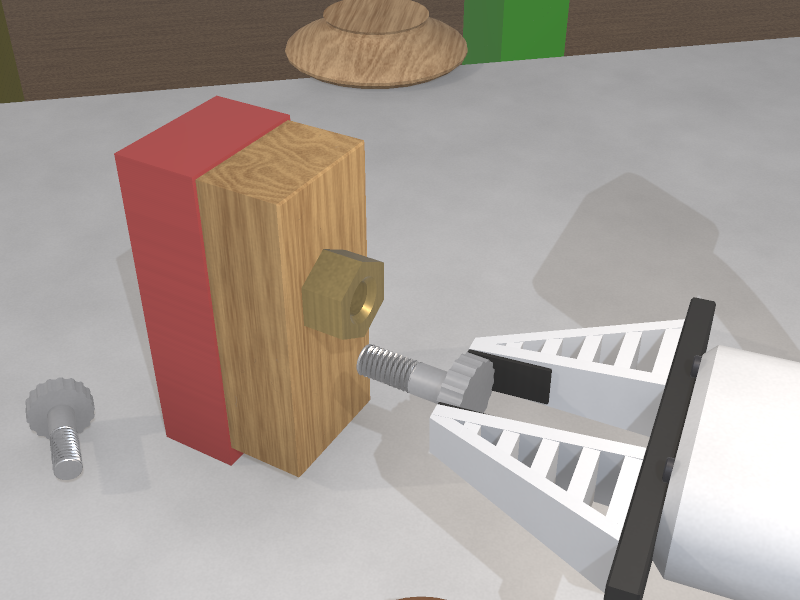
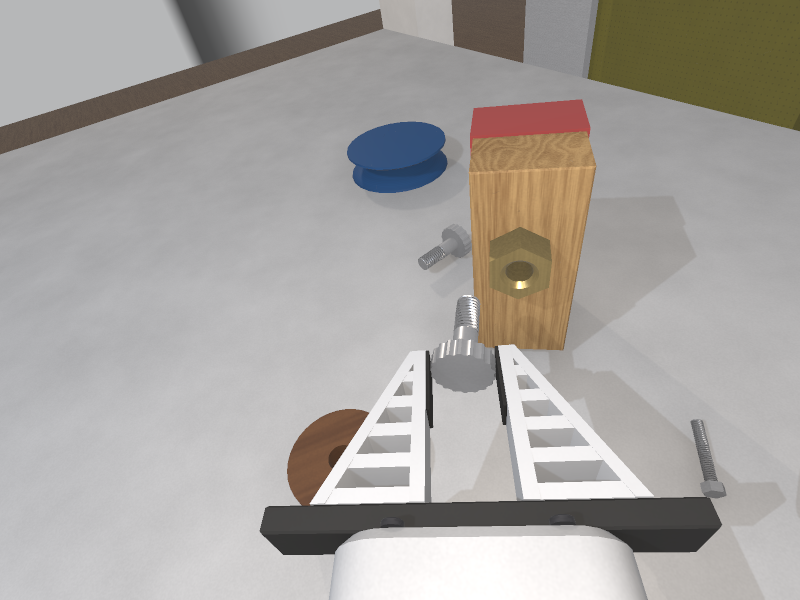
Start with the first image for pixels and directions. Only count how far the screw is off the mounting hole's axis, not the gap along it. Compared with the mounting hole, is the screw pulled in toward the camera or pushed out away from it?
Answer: Pulled in
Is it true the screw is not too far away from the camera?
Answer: Yes
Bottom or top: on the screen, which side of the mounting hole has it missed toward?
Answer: bottom
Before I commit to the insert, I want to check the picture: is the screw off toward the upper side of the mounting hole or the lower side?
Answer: It's off toward the lower side in the picture.
